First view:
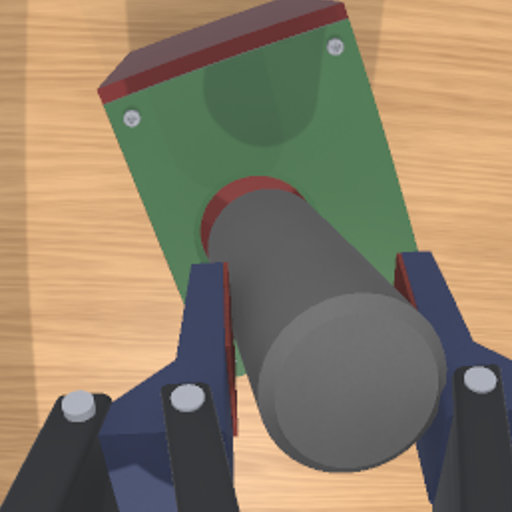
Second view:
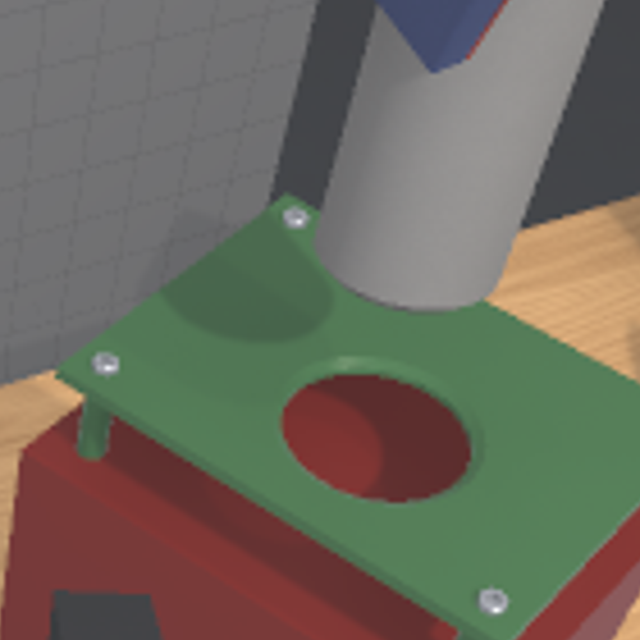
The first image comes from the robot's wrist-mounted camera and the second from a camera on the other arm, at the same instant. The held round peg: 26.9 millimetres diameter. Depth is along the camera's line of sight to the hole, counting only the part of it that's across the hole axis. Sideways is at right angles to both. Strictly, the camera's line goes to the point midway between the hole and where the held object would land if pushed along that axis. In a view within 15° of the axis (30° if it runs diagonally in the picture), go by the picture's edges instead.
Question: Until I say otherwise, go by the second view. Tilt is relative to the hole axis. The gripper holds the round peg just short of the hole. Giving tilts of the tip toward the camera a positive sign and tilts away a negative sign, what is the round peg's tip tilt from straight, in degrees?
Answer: +5.9°
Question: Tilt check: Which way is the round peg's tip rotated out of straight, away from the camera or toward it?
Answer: The tip is rotated 5.9° toward the camera.
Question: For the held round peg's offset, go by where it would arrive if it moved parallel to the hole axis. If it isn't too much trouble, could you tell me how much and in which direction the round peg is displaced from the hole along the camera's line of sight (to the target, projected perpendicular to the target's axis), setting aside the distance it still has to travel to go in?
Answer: 3.4 mm away from the camera
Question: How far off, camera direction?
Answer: 3.4 mm too far from the camera.
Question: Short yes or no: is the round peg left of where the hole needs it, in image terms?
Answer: Yes
